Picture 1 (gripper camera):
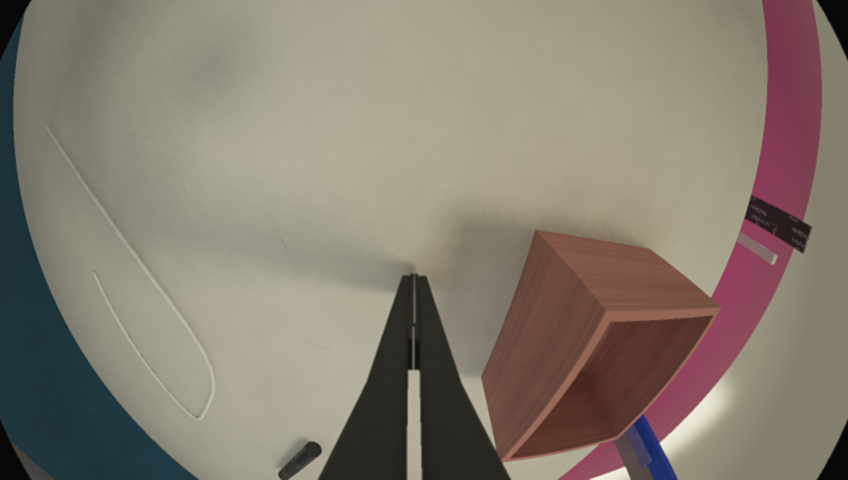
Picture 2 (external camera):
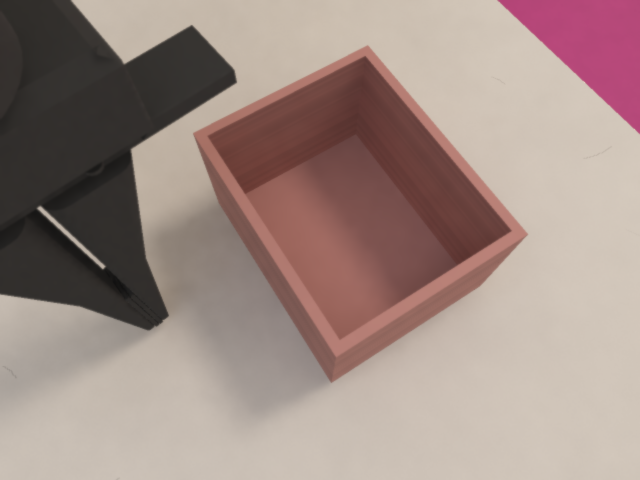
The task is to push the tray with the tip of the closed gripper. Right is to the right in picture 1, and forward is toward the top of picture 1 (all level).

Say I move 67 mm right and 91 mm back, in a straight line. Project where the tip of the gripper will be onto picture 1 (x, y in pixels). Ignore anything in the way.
[517, 395]

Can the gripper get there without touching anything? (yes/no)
no

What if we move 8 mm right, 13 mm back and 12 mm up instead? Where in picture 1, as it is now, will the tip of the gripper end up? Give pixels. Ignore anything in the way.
[432, 328]

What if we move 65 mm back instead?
[416, 380]
